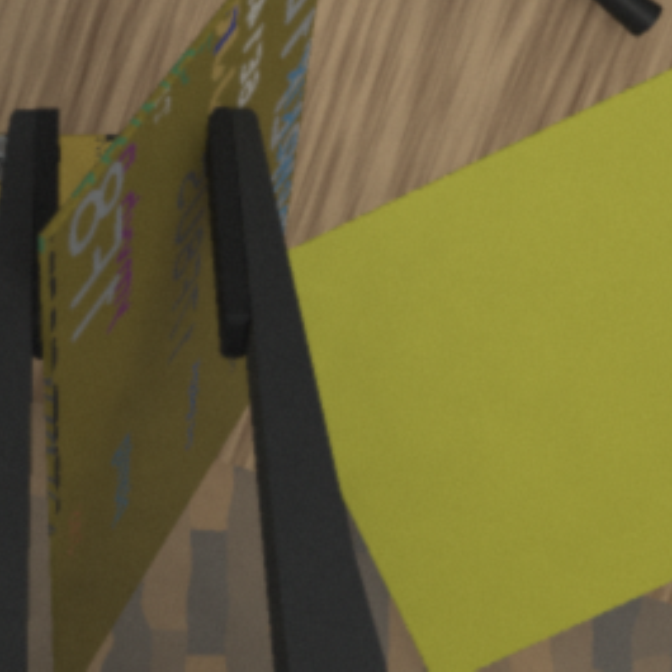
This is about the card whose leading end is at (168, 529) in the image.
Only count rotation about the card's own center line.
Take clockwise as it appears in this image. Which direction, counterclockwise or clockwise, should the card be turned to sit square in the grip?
Counterclockwise

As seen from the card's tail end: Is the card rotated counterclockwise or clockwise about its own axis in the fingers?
Clockwise

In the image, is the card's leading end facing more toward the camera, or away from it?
Away
